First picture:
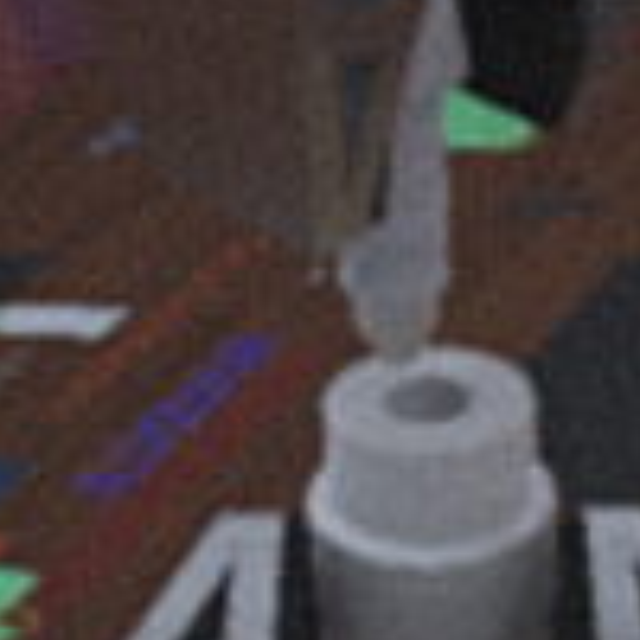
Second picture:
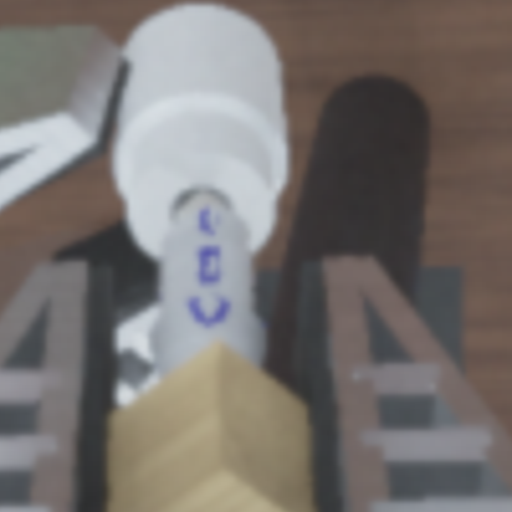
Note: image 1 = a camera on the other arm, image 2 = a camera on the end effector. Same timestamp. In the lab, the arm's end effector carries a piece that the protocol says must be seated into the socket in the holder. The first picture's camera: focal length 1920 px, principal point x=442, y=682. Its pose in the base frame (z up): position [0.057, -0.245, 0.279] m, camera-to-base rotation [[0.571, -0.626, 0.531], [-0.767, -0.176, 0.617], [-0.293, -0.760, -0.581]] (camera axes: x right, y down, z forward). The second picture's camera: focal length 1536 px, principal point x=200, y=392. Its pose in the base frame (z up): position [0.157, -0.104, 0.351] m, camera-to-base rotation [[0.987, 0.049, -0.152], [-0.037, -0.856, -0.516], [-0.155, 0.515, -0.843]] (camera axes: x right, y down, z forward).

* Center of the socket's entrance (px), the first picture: x=428, y=399
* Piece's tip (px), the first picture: x=398, y=358
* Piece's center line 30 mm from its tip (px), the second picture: x=209, y=436
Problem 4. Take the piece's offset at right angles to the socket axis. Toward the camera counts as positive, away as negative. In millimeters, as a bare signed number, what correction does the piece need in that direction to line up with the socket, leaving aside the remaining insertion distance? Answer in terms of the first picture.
2
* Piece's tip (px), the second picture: x=204, y=203
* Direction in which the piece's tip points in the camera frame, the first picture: [0.03, 0.79, 0.61]
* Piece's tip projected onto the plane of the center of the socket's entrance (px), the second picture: x=203, y=190
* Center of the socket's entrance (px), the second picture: x=201, y=213
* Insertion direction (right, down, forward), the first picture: [0.02, 0.79, 0.62]
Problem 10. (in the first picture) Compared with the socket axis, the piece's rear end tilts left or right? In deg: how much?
0.0°
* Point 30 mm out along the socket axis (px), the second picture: x=205, y=442
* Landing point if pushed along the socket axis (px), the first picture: x=399, y=385
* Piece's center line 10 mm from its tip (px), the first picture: x=392, y=214
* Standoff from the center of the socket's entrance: 2 mm
